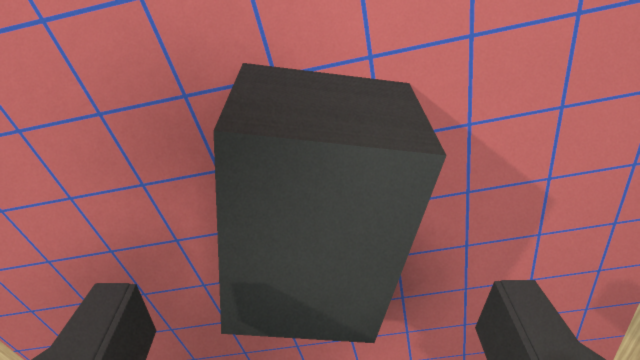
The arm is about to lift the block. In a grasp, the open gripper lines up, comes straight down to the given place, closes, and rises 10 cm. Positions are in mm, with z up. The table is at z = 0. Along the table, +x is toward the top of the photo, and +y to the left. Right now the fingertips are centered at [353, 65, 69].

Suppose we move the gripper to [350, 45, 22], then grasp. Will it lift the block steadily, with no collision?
No

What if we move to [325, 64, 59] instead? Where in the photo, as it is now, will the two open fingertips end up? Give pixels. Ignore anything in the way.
[181, 332] and [452, 329]

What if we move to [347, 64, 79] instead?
[144, 354] and [492, 350]
